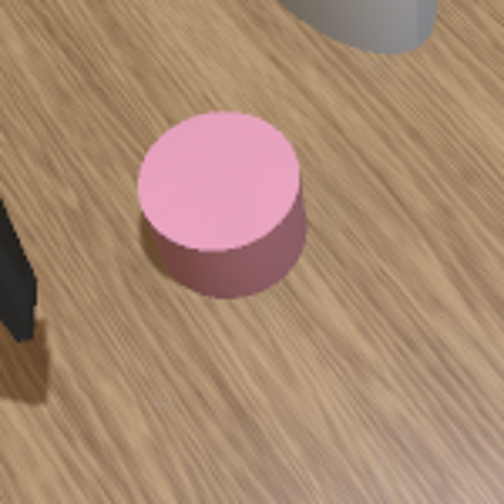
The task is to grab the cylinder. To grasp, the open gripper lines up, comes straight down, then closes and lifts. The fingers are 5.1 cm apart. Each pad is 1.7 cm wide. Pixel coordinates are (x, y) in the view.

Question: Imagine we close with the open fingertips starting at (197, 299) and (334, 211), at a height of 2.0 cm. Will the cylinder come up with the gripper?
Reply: No.
